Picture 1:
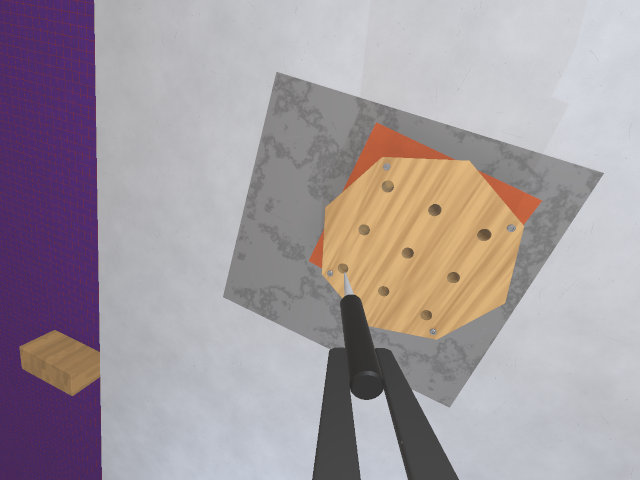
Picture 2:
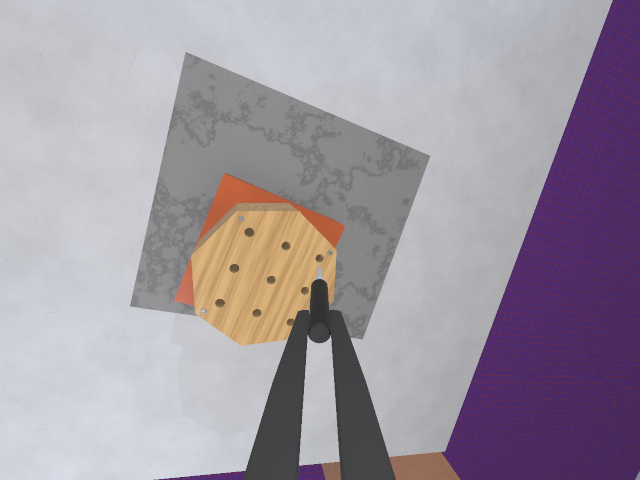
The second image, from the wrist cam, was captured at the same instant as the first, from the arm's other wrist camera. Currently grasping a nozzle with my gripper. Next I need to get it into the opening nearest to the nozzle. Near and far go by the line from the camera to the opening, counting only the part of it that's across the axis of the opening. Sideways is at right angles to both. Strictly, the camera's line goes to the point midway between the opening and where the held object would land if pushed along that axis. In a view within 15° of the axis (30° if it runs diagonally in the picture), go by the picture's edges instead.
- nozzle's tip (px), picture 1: (344, 273)
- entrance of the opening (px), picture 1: (343, 268)
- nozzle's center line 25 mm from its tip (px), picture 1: (347, 286)
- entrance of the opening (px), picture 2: (319, 258)
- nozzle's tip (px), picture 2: (319, 265)
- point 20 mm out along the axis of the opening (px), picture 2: (325, 264)
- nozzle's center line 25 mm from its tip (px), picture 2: (319, 275)
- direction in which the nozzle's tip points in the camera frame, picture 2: [0.00, -0.25, 0.97]
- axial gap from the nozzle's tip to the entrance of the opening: 14 mm
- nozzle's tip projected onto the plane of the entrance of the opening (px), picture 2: (315, 260)
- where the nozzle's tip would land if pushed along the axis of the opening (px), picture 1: (348, 266)

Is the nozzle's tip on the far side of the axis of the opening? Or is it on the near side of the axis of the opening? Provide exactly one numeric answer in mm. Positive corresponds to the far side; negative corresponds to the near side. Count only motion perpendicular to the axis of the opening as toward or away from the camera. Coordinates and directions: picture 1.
-4

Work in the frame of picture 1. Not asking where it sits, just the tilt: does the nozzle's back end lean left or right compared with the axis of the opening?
right

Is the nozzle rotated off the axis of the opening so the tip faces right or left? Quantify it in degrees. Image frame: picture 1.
14° left

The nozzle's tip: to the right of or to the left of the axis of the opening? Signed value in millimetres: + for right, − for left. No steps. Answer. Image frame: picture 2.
-4

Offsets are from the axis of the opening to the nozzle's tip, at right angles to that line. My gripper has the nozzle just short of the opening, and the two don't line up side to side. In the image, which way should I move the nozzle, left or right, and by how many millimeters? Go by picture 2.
Right, 4 mm

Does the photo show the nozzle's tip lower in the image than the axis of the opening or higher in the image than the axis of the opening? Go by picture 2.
lower
